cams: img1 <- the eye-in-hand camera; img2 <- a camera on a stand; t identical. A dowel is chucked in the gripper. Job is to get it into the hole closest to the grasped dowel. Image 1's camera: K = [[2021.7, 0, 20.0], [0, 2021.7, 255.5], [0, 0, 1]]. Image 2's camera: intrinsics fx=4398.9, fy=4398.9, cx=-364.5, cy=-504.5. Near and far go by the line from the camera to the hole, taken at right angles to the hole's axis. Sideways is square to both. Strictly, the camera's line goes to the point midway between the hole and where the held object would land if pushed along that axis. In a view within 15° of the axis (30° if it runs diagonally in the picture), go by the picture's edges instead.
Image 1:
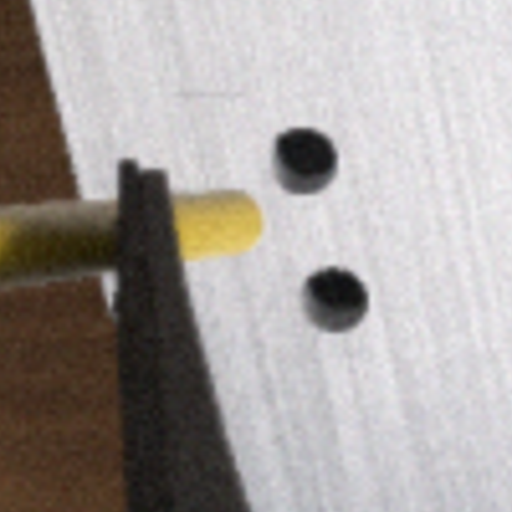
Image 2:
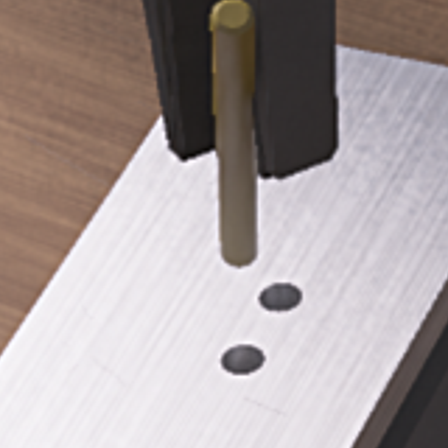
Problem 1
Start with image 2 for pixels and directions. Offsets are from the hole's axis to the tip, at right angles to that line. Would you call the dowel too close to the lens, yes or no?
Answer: Yes
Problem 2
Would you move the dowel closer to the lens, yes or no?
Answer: No
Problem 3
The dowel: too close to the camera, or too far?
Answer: Too close
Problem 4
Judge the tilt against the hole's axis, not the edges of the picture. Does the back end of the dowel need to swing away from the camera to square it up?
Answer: Yes
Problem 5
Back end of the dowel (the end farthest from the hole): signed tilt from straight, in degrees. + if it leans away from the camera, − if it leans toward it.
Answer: -20°
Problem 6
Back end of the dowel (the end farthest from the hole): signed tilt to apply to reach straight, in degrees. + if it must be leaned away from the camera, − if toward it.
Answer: 20°
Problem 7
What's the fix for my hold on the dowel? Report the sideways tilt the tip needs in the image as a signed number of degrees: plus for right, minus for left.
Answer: 4°
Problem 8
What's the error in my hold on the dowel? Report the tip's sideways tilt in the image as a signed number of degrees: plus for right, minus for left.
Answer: -4°
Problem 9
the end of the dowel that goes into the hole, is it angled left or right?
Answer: left
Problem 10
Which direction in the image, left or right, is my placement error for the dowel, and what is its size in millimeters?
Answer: Right, 2.2 mm
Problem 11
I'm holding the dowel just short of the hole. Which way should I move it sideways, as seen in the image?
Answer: Left.
